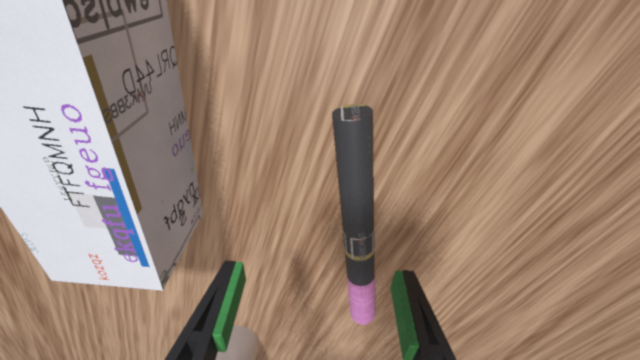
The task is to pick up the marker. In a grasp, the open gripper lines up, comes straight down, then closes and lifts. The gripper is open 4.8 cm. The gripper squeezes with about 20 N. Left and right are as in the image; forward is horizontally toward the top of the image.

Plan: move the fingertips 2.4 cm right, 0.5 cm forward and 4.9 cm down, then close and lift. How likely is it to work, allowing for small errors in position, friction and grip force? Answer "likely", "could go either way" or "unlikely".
likely

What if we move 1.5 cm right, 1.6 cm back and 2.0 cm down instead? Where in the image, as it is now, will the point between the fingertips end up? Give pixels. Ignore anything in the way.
[357, 258]

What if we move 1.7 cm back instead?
[318, 304]

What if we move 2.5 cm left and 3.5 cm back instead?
[255, 328]

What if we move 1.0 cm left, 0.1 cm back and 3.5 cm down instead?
[298, 206]

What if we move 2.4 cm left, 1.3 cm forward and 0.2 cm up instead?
[236, 251]

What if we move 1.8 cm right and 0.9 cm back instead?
[372, 291]

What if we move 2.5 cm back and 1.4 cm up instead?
[317, 356]

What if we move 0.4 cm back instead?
[318, 281]
